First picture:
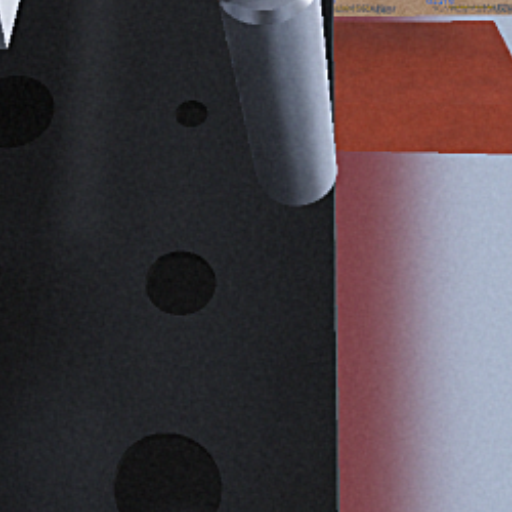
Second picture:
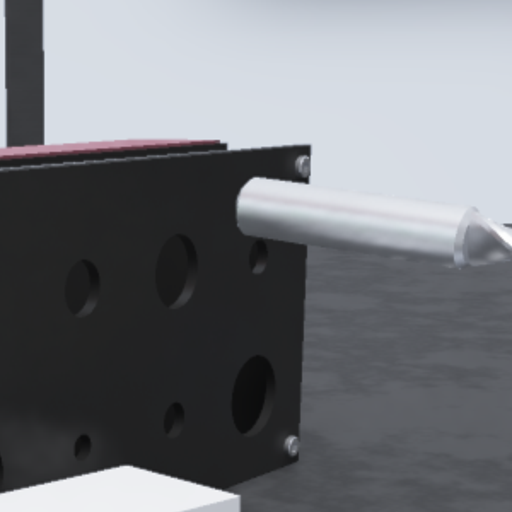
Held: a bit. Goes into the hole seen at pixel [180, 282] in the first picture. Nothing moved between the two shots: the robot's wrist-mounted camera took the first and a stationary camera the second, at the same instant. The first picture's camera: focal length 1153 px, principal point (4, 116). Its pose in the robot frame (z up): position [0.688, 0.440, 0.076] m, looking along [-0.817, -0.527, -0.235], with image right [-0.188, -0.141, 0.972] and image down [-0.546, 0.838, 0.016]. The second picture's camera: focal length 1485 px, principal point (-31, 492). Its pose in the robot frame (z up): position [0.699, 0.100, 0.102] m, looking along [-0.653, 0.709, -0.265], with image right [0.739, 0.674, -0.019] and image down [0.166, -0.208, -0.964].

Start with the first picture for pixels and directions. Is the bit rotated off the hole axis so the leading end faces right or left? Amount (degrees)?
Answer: Right, 5°

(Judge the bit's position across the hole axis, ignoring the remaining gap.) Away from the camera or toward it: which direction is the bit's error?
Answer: Toward the camera.

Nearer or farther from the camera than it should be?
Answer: nearer

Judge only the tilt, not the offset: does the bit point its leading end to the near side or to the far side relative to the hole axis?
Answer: Far side

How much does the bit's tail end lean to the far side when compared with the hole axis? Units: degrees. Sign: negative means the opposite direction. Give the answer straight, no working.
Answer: -2

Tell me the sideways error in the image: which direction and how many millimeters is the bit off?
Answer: Right, 19.0 mm

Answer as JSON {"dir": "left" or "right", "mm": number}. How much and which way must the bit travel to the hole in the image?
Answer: {"dir": "left", "mm": 19.0}
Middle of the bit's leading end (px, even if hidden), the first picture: (296, 174)
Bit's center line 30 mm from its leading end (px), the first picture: (278, 57)
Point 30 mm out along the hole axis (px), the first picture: (167, 199)
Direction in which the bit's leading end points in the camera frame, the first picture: [0.28, 0.52, 0.81]
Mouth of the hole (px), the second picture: (82, 288)
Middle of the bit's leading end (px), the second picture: (247, 205)
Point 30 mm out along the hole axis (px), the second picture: (199, 299)
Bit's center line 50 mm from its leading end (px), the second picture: (496, 242)
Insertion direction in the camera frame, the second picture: [-0.74, -0.17, 0.65]
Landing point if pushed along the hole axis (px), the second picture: (85, 198)
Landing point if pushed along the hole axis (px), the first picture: (292, 292)
